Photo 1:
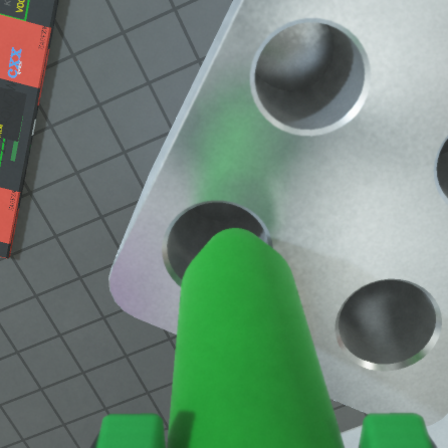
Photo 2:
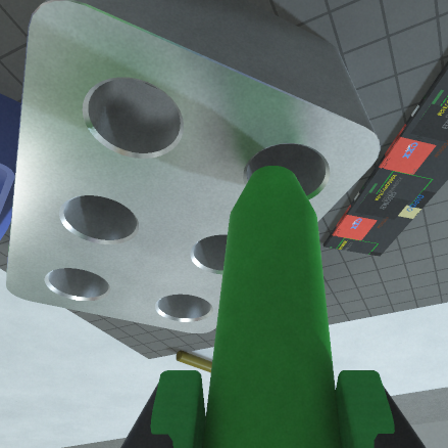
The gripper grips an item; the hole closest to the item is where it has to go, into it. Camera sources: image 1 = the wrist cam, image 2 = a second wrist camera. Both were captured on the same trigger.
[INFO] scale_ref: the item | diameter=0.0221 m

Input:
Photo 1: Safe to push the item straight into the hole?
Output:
Not yet. Tilt the item's rear end 3° left and 3° away from the camera, pivoting on its tip. Move the item 3.8 mm left. Then guide it straight in.
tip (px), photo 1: (234, 256)
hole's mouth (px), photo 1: (217, 251)
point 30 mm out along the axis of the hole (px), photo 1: (211, 351)
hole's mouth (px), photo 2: (286, 176)
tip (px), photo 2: (273, 182)
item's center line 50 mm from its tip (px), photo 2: (271, 396)
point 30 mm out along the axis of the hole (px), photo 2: (297, 273)
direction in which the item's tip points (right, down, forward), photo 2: [0.05, -0.67, 0.74]
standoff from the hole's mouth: 2.1 mm
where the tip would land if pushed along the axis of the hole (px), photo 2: (272, 176)
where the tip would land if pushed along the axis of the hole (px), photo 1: (234, 251)
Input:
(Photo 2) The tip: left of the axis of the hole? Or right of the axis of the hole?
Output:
left
